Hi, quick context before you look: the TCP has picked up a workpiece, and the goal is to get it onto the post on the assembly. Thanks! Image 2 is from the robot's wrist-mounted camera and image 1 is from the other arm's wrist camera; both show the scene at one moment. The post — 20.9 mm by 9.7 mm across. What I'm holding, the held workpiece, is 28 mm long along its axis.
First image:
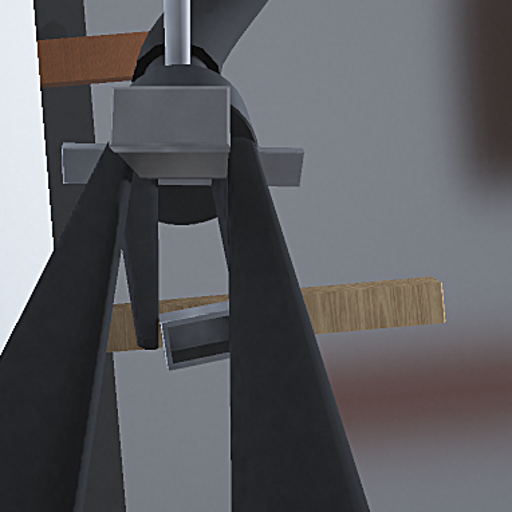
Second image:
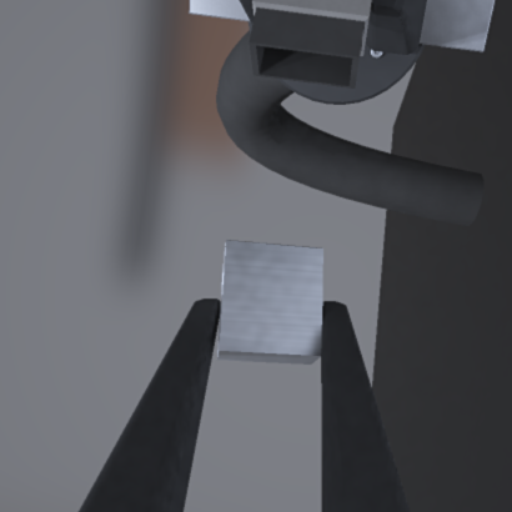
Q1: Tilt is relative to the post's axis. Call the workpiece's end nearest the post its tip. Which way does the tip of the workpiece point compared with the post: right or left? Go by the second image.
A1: Left
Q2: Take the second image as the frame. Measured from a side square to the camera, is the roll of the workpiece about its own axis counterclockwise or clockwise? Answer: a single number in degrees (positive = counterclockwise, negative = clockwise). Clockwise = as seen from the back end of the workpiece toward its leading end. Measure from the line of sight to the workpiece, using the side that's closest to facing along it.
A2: -6.4
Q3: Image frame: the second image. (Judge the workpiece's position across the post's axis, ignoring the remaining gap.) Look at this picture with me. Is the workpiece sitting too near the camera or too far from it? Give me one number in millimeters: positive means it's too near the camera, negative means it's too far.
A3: -49.3 mm
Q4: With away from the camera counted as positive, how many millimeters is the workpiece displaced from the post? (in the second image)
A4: 49.3 mm
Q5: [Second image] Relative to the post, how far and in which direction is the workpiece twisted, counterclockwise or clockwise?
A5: It's twisted 10.1° clockwise.
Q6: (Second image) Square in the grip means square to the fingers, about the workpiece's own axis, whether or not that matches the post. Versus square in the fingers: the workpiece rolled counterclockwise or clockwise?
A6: Clockwise
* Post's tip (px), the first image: [185, 161]
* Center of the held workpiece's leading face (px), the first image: [206, 338]
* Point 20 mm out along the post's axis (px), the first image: [189, 171]
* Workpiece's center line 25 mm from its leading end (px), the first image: [198, 329]
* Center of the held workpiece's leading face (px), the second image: [272, 252]
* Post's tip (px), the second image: [304, 66]
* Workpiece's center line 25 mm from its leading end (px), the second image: [268, 345]
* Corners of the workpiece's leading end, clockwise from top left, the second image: [226, 239], [323, 247], [313, 264], [223, 257]
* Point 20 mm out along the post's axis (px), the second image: [288, 157]
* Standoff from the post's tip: 21.7 mm
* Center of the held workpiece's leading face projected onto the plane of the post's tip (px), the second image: [284, 179]
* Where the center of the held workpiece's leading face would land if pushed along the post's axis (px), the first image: [204, 348]
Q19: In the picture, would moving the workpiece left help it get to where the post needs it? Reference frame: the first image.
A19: Yes
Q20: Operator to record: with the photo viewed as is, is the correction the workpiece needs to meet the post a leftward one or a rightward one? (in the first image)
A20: Leftward
